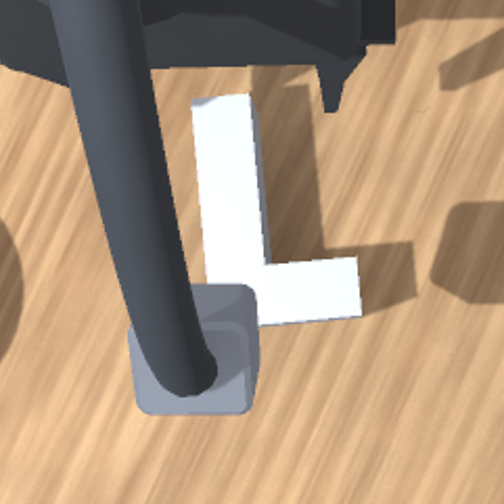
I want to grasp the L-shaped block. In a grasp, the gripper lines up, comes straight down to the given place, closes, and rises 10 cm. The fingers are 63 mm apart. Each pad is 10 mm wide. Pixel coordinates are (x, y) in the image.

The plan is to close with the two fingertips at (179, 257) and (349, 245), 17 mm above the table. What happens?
It's held firmly, and lifts cleanly.
